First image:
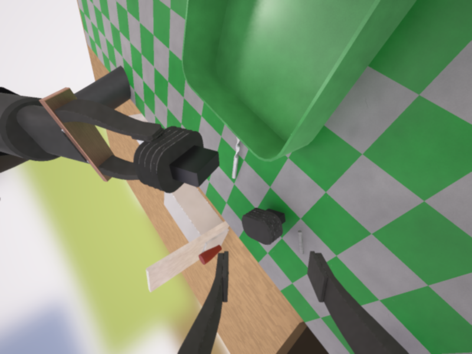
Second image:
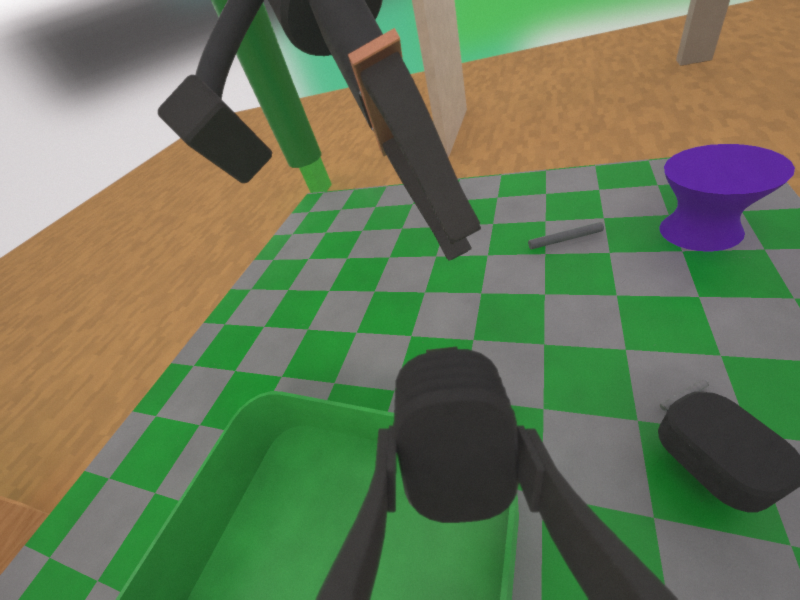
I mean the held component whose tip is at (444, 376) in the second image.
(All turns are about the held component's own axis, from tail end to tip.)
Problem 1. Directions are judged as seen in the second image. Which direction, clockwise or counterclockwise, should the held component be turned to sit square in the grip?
Clockwise
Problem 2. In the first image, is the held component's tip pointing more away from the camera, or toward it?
Toward
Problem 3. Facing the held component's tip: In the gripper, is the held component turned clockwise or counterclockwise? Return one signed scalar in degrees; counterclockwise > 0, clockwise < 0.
-8
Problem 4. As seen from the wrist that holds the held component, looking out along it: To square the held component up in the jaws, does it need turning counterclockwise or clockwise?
Clockwise
